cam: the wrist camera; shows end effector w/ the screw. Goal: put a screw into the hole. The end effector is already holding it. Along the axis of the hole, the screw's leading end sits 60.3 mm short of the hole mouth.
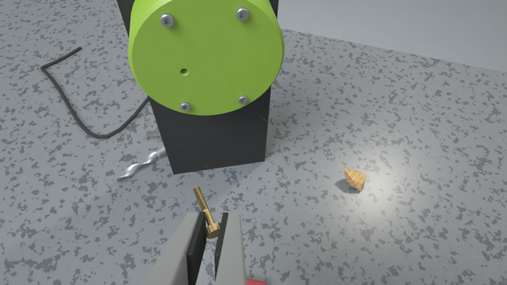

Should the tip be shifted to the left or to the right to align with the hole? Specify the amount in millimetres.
0.5 mm left
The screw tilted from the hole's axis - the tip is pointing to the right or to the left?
left
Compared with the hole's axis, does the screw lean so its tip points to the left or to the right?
left
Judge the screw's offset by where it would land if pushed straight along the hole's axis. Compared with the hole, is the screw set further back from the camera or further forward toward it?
Further back
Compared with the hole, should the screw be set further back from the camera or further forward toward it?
Further forward
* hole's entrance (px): (184, 72)
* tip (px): (196, 188)
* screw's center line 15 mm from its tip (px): (209, 218)
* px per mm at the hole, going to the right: 2.0
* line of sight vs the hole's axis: 39 deg
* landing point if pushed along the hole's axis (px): (187, 90)
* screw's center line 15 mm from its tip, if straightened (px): (199, 221)
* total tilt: 15 deg
